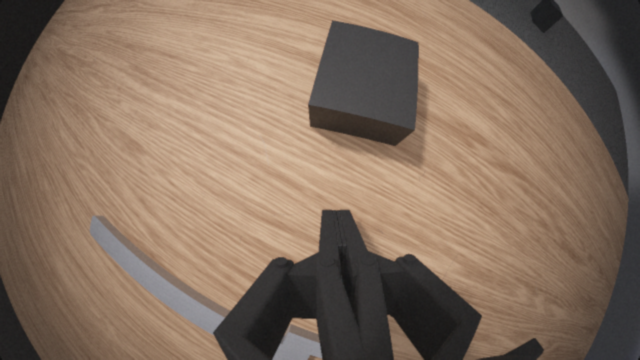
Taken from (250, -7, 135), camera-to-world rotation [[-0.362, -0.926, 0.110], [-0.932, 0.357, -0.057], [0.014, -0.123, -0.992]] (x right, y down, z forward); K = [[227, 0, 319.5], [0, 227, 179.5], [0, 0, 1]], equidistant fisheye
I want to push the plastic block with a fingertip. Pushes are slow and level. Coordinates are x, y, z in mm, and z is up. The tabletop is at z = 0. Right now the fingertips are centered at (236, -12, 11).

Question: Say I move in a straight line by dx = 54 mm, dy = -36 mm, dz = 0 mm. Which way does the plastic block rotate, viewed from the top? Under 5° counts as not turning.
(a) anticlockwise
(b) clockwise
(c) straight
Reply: c

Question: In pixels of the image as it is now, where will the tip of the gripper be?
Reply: (357, 118)

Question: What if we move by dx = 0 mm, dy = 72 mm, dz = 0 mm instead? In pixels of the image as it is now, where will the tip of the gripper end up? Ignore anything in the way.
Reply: (219, 269)

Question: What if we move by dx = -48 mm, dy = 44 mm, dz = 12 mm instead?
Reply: (290, 336)
